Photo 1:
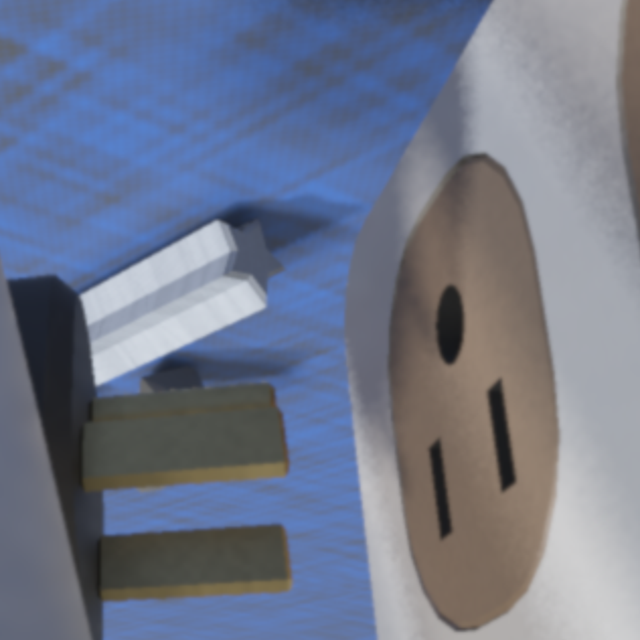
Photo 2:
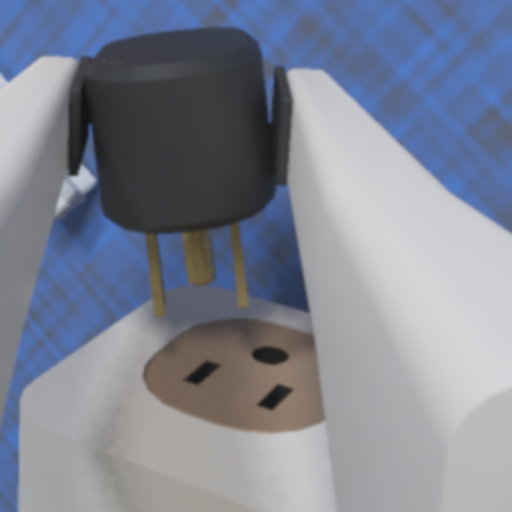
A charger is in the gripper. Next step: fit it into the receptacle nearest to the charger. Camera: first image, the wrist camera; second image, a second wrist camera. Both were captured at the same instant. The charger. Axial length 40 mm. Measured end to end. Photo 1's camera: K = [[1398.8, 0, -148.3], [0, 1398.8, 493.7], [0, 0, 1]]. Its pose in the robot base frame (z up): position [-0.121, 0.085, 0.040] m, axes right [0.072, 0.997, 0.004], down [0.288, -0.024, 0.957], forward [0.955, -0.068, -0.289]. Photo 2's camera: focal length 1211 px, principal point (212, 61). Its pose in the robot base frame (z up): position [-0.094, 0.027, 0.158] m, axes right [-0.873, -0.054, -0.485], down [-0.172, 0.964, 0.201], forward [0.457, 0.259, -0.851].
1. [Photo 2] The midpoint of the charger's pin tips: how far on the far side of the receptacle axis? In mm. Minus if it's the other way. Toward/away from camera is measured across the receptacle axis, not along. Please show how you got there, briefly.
Photo 2: tip at (201, 294), receptacle at (253, 370)
Photo 1: tip at (282, 457), receptacle at (460, 398)
Let g be the gap along the axis, d the offset away from photo 2's camera, and s the offset to the right in photo 2
s ≈ -8.8 mm
In photo 2 it looks 11.0 mm out along the axis: 0.87 g + 0.49 d + 0.01 s = 11.0
In photo 1 it looks 4.3 mm across the axis (down is positive): -0.69 d - 0.73 s = 4.3
Solving: g = 11.0 mm, d = 3.1 mm
Answer: +3.1
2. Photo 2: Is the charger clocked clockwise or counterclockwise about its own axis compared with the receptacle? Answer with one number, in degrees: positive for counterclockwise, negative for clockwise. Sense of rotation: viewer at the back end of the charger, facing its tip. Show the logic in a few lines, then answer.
Across its tip, its midline runs from (157, 299) to (246, 289)
Matched to the receptacle, that would run from (163, 290) to (241, 298)
So it's rolled about 30° counterclockwise
Answer: +30
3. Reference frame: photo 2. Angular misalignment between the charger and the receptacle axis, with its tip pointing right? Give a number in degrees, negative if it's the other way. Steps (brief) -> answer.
Tip at (201, 294)
30 mm back along its center line: (180, 109)
If it were straight, that would be at (212, 113)
The difference has a component of 32.9 px left
At about 6.57 px/mm, that's 32.9 / 6.57 = 5.0 mm
Its back end leans asin(5.0 / 30) = 10° that way, so its tip points right
Answer: +10
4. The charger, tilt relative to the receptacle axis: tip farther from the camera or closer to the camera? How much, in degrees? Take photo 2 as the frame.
closer, 5 degrees
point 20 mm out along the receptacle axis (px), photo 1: (186, 405)
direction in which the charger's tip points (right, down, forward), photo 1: [0.97, -0.07, -0.25]
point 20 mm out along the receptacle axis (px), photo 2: (261, 253)
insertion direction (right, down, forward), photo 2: [-0.05, 0.96, 0.26]
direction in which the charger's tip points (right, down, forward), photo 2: [0.11, 0.98, 0.16]
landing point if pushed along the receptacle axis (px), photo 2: (198, 357)
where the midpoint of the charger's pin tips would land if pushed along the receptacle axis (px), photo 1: (422, 453)
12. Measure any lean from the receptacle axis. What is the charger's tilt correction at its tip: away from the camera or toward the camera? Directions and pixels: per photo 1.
The tip needs 10° away from the camera.
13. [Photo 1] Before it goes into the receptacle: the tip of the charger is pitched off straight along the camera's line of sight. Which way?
Toward the lens
